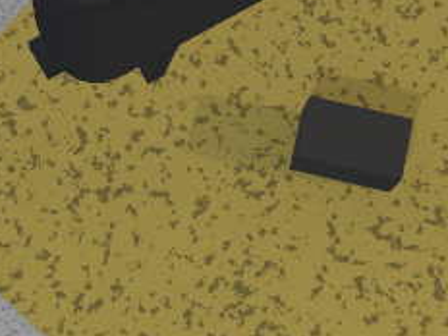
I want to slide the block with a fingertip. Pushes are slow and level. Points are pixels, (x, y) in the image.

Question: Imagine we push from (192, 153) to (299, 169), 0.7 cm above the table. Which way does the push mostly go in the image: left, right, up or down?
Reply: right

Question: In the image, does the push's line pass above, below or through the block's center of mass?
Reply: Below it

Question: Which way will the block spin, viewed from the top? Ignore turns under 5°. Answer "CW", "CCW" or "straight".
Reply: CCW
